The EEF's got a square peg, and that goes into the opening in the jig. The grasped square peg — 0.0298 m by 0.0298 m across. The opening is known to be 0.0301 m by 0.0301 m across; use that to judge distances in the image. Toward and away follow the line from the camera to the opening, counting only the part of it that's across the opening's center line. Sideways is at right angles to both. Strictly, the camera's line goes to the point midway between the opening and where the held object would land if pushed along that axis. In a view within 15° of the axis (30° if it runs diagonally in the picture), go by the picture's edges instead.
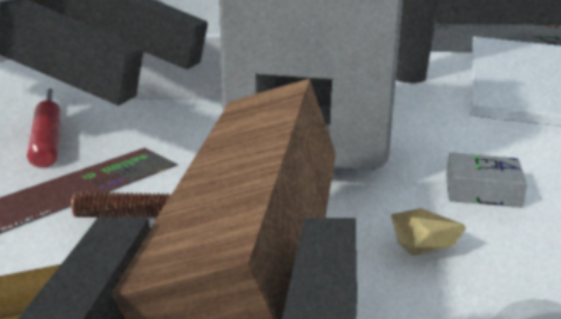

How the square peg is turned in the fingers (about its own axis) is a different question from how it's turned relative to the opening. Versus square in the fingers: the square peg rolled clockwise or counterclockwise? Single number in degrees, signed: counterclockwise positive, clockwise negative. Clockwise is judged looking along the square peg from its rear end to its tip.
16

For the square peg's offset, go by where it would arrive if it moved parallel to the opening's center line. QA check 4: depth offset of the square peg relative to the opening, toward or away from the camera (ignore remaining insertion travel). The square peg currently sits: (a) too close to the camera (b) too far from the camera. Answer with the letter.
a

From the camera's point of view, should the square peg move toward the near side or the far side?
Toward the far side.

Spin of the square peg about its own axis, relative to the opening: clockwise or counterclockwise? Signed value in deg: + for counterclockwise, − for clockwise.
20

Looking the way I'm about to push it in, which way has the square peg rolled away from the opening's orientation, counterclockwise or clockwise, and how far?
Counterclockwise, 20°.
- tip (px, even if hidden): (283, 127)
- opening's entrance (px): (294, 112)
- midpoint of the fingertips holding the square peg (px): (232, 256)
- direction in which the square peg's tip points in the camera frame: [0.00, -0.42, 0.91]
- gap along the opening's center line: 31 mm
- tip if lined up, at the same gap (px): (283, 143)
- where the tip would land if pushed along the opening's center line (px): (294, 97)
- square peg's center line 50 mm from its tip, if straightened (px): (258, 195)
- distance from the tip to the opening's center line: 7 mm
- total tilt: 0 degrees
